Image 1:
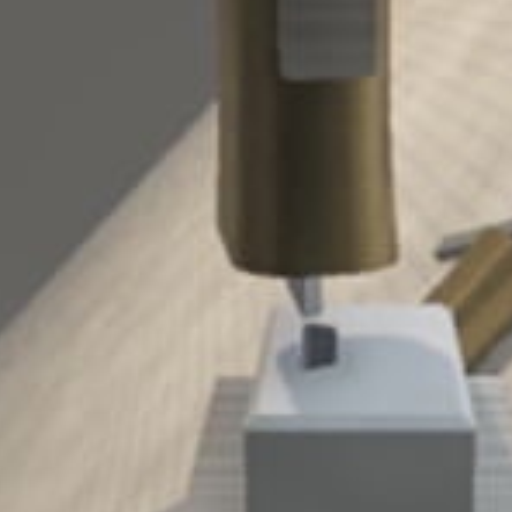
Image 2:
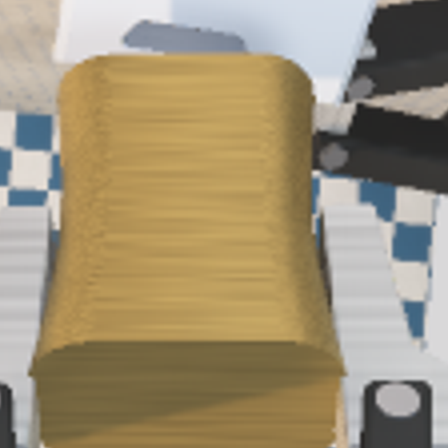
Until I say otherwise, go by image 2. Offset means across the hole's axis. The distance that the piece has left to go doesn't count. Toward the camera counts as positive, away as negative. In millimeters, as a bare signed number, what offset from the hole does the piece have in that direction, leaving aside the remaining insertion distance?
-1.7

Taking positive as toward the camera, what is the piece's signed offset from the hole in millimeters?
-1.7 mm

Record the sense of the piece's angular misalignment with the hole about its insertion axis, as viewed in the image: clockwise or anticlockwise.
anticlockwise

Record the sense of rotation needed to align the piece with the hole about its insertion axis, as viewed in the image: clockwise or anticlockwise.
clockwise

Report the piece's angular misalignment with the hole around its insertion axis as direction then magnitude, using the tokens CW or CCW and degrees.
CCW 12
